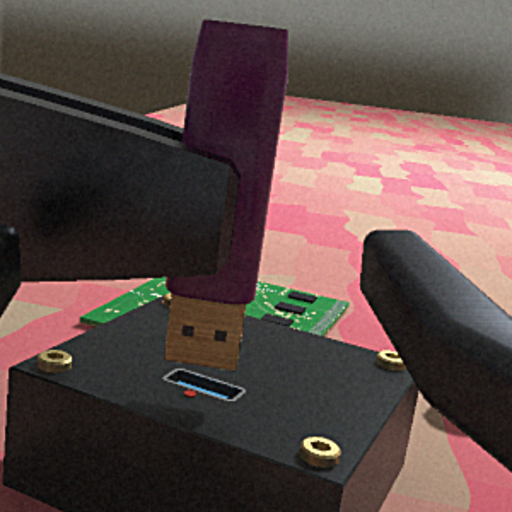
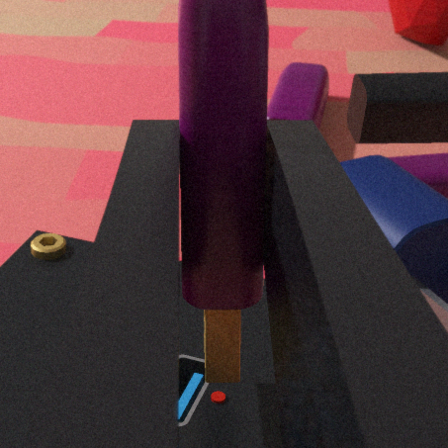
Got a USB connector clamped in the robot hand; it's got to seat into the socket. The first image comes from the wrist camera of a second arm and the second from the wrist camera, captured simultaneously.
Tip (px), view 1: (201, 361)
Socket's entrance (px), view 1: (204, 384)
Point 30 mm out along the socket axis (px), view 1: (225, 216)
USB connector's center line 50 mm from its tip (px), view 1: (242, 50)
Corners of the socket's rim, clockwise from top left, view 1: (165, 378), (179, 369), (243, 390), (231, 400)
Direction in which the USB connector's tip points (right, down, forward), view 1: [-0.12, 0.96, 0.25]
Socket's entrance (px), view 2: (181, 388)
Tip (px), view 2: (221, 354)
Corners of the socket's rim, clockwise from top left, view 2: (180, 356), (214, 365), (182, 424), (145, 414)
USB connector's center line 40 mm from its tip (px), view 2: (222, 79)
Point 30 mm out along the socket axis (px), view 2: (181, 198)
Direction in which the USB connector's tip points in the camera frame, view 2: [0.01, 0.92, 0.38]
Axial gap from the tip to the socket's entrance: 6.5 mm
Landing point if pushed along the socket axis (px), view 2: (220, 392)
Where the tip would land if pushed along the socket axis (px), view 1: (196, 397)
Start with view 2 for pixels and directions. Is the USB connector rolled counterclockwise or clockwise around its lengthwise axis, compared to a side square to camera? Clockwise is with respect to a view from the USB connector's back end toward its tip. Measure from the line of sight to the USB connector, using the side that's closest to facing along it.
Counterclockwise
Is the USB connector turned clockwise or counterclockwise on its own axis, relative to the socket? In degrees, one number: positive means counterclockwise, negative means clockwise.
21.0
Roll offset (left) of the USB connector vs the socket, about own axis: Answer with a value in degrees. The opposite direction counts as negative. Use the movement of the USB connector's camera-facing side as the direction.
-21.0
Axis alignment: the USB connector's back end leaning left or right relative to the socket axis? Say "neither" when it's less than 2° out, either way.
neither
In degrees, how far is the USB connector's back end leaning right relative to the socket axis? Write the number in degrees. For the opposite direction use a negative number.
-1.0
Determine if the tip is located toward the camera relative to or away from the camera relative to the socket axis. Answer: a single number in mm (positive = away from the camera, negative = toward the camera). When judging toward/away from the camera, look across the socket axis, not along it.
-0.6
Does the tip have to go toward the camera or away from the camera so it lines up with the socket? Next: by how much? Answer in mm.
Away, 0.6 mm
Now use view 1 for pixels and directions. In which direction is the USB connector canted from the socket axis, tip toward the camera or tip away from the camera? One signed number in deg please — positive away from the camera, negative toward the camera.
-0.9
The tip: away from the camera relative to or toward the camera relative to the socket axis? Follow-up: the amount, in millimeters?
Toward, 5.3 mm
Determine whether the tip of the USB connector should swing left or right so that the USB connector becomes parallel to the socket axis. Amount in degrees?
Right, 0.4°
